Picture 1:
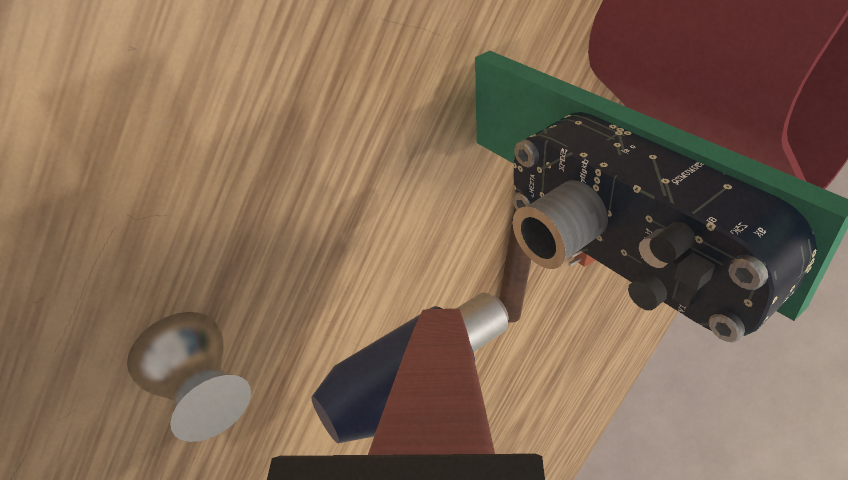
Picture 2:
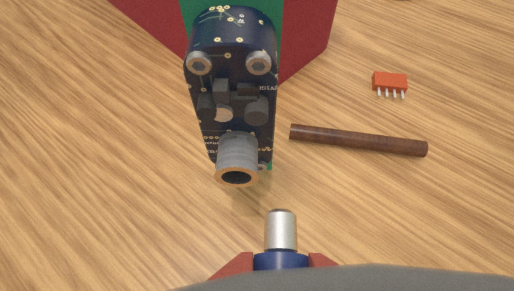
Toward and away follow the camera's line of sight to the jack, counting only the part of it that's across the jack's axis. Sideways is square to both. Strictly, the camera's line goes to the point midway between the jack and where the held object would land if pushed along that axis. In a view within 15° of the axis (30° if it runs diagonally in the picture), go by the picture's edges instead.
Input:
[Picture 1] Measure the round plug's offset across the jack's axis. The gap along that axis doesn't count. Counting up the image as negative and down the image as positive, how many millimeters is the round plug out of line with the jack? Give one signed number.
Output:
+8 mm

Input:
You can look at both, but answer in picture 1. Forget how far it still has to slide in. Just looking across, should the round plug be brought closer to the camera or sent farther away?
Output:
closer

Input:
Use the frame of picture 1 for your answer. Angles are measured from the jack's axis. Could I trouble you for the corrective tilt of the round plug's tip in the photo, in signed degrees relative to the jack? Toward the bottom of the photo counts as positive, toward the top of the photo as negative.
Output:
-2°

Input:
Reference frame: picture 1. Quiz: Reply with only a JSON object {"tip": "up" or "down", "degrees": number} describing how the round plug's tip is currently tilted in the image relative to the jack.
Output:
{"tip": "down", "degrees": 2}

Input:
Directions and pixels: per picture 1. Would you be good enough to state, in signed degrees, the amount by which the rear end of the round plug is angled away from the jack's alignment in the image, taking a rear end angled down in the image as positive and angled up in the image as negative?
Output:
-2°
